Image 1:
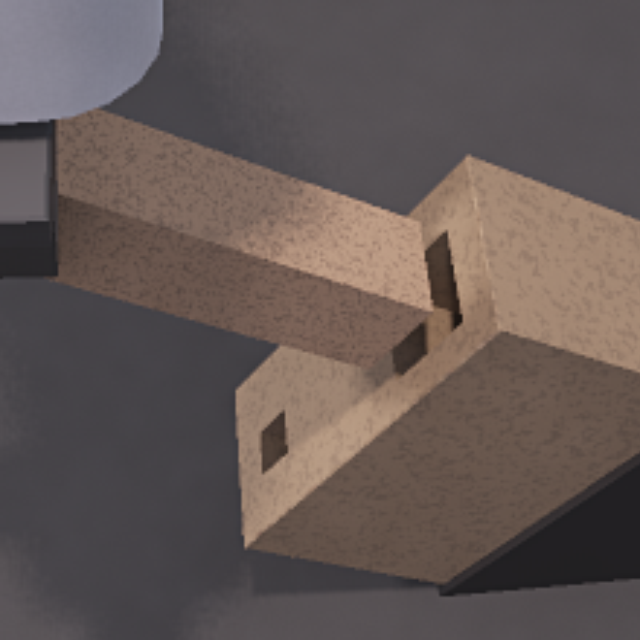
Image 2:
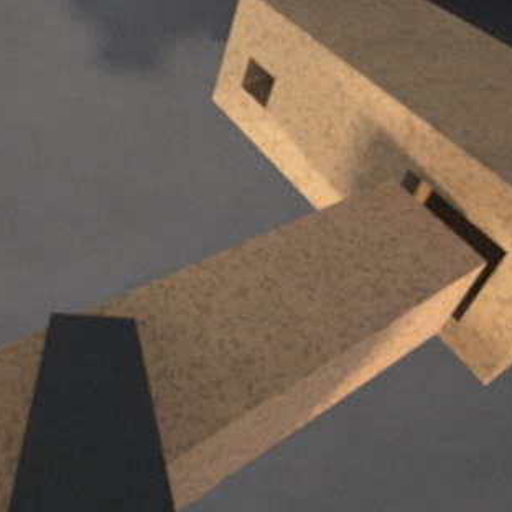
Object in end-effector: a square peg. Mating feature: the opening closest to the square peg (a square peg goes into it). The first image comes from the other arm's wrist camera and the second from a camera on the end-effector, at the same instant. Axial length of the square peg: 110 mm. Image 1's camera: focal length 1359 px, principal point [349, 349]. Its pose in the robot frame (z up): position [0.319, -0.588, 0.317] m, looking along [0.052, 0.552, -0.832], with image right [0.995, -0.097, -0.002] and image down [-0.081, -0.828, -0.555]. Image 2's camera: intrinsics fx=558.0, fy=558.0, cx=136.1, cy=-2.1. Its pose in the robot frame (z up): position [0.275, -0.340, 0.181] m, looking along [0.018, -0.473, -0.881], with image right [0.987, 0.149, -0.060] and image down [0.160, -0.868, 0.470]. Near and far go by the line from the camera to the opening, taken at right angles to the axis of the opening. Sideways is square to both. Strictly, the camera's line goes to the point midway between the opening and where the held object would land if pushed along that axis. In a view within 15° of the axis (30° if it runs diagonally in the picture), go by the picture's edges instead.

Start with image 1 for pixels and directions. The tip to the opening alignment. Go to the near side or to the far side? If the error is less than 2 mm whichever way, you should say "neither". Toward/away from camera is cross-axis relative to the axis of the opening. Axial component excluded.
neither

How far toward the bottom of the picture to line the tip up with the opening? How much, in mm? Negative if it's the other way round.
0

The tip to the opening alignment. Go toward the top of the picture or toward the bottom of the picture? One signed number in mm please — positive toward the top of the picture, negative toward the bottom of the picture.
0

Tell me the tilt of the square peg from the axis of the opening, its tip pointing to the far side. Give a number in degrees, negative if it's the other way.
-0.4

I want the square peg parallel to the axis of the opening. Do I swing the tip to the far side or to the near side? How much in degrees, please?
0.4° to the far side

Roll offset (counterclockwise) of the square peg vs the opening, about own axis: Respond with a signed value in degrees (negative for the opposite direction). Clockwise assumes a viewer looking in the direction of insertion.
0.0
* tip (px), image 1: [394, 296]
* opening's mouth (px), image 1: [421, 305]
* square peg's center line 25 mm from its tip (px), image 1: [285, 261]
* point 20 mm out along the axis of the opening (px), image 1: [336, 279]
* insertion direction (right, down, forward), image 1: [0.84, 0.23, 0.50]
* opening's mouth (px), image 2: [432, 244]
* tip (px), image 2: [414, 252]
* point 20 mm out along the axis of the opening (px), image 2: [372, 278]
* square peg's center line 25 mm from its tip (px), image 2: [333, 297]
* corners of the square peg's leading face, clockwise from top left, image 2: [391, 178], [487, 261], [439, 330], [357, 245]
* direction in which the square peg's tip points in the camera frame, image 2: [0.86, -0.11, 0.50]
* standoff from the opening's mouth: 6 mm
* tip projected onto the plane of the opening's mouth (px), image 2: [433, 242]
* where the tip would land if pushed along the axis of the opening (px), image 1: [420, 304]

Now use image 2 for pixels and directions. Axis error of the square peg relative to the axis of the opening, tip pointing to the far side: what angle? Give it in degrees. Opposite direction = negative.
0.6
